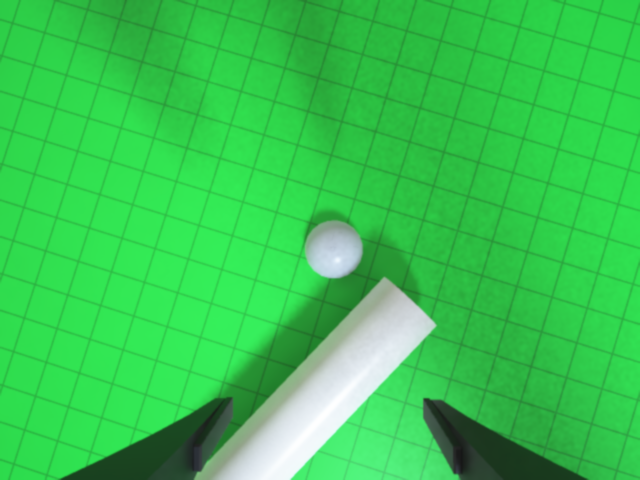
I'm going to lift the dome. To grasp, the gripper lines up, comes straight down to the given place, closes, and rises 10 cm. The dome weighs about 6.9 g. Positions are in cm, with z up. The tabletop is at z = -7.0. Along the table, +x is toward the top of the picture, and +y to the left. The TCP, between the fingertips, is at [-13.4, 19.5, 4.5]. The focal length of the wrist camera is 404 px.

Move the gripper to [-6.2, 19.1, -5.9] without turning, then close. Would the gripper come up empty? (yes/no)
yes

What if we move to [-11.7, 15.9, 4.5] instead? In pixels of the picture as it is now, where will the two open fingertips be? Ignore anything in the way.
[342, 354] and [534, 354]
